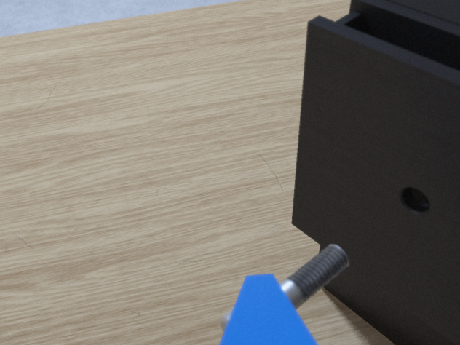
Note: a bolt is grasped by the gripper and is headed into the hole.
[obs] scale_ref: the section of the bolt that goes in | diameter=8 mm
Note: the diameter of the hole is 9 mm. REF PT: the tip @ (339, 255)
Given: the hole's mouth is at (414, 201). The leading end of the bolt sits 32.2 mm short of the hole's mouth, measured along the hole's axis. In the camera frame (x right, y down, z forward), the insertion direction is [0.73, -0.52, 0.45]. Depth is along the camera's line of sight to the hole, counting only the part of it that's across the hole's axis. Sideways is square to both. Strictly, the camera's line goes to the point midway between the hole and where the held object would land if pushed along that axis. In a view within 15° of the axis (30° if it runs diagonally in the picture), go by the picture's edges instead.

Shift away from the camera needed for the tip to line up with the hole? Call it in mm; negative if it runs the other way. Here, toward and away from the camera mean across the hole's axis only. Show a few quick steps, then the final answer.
Tip at (339, 255), hole at (414, 201)
Gap along the axis ≈ 32.2 mm
Pushed straight in, it lands at (403, 194)
Its miss has a component of 2.1 px farther from the camera
Scale that way ≈ 2.21 px/mm
Offset = 2.1 / 2.21 = 1.0 mm
Answer: -1.0

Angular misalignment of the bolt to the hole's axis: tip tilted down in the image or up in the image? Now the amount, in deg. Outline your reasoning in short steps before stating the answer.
Tip at (339, 255)
10 mm back along its center line: (313, 275)
If it were straight, that would be at (315, 277)
The difference has a component of 2.7 px up in the image
At about 3.85 px/mm, that's 2.7 / 3.85 = 0.7 mm
Its tail end leans asin(0.7 / 10) = 4° that way, so its tip points down in the image
Answer: 4° down

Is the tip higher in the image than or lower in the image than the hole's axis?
Higher

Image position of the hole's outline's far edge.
(407, 207)

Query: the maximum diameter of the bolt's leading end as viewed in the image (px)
29

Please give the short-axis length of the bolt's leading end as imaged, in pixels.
13

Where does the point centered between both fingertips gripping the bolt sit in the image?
(261, 296)

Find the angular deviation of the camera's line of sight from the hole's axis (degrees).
48

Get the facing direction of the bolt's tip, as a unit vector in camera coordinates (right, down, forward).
[0.78, -0.48, 0.40]

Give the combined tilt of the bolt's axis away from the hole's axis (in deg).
4
